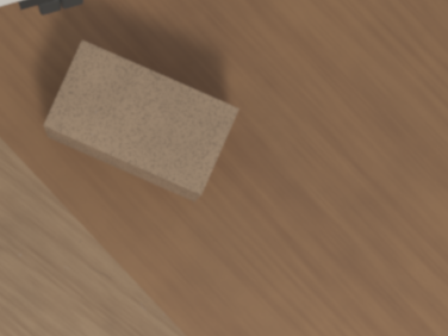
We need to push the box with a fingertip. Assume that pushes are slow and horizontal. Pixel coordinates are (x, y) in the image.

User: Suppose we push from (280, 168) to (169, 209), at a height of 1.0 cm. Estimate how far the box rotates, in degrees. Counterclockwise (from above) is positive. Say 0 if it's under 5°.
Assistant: -32

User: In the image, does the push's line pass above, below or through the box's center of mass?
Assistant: Below it

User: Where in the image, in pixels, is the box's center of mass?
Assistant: (140, 123)

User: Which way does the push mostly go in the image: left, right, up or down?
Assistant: left
